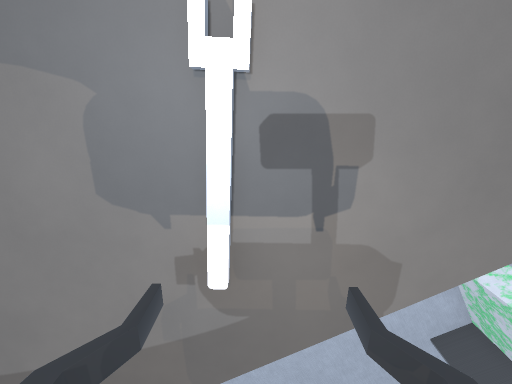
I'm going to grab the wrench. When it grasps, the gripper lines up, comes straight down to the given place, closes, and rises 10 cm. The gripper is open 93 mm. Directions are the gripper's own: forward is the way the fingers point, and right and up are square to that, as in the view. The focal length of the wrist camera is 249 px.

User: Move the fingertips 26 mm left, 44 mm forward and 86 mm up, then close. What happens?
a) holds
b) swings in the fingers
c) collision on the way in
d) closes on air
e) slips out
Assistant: a

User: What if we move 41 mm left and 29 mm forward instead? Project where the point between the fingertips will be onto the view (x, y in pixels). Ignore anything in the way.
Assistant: [188, 262]

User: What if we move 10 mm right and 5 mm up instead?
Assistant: [275, 288]

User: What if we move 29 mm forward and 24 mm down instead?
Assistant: [254, 295]
